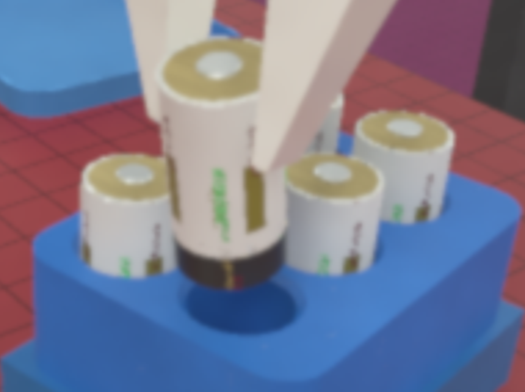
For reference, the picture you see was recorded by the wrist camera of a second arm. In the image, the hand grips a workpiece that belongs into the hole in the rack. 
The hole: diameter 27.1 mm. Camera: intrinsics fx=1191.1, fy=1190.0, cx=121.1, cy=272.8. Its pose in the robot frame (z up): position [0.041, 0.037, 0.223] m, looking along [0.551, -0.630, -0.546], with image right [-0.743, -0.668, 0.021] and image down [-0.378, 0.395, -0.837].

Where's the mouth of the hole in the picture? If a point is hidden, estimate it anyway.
[241, 297]

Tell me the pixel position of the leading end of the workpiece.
[230, 253]

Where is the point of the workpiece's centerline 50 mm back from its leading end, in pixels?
[219, 68]

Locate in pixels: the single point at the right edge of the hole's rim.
[297, 302]

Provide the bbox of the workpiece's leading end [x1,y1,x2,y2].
[174, 218, 287, 291]

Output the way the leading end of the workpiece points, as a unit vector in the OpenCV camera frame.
[0.11, 0.74, 0.66]

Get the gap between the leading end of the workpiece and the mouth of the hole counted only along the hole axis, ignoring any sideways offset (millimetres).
14.9 mm

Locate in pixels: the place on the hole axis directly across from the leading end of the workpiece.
[246, 244]

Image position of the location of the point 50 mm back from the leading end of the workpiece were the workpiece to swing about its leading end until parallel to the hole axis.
[247, 50]

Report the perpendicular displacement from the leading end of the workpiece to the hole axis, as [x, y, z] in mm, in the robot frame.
[-0.2, -5.7, 0.0]

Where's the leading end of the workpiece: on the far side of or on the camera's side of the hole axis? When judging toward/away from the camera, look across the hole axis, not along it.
camera's side

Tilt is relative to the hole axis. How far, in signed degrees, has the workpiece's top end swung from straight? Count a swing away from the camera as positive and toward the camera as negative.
-9°

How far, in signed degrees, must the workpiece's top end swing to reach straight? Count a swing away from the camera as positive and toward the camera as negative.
+9°

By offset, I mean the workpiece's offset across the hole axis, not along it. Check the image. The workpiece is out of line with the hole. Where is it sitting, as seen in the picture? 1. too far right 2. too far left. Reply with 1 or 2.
2

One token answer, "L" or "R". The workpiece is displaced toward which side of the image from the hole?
L

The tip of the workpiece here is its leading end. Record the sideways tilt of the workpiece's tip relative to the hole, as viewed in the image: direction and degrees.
Right, 6°

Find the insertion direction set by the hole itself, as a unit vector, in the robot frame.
[0.00, 0.00, -1.00]

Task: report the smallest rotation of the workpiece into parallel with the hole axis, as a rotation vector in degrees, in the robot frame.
[11, 0, 0]

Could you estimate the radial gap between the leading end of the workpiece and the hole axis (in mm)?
5.7 mm
